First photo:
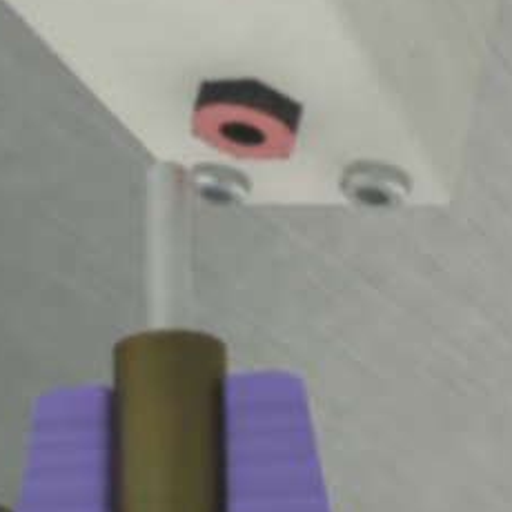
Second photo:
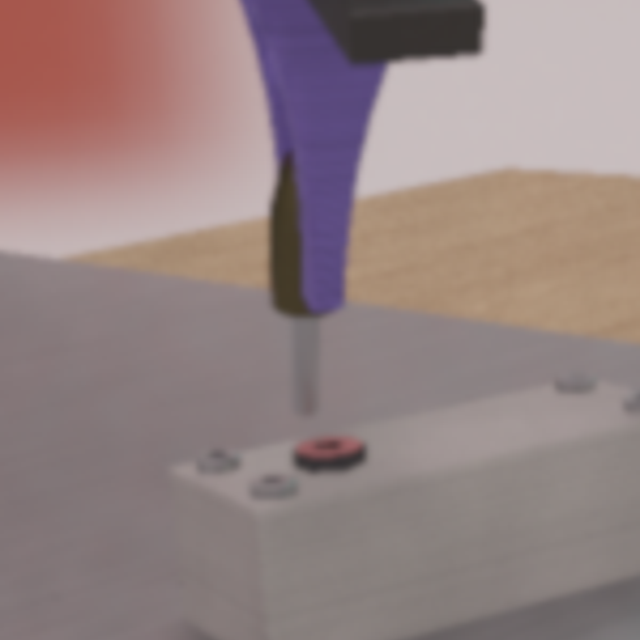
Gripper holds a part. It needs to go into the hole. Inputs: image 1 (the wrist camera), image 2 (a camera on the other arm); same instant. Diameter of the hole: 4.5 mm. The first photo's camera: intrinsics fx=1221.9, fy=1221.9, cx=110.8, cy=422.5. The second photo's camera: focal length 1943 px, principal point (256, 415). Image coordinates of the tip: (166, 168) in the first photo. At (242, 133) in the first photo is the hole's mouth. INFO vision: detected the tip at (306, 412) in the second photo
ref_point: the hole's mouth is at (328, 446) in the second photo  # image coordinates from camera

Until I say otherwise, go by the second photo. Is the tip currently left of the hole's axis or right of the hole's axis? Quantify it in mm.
Left, 2.8 mm
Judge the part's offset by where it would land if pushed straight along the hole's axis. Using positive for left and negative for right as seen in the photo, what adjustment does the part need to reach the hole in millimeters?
-2.8 mm
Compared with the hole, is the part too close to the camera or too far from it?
Too far
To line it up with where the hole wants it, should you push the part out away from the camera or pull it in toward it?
Pull in
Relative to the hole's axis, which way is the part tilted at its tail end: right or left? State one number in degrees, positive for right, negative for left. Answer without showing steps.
4.0
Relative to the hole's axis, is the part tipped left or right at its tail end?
Right
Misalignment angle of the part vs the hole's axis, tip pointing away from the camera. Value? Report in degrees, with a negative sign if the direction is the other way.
16.0
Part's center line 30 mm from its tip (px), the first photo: (171, 483)
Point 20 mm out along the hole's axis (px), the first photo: (185, 339)
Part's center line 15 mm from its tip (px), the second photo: (306, 321)
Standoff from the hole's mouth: 3.6 mm
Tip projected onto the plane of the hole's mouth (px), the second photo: (308, 436)
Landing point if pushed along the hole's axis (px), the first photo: (177, 133)
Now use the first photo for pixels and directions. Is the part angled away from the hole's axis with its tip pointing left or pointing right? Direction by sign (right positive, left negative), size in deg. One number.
-15.3
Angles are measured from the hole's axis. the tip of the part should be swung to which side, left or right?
right
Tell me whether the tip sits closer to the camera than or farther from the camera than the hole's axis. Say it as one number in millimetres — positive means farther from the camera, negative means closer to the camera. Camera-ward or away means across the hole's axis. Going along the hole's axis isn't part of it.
3.5
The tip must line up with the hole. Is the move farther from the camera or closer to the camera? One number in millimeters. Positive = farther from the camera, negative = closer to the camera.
-3.5
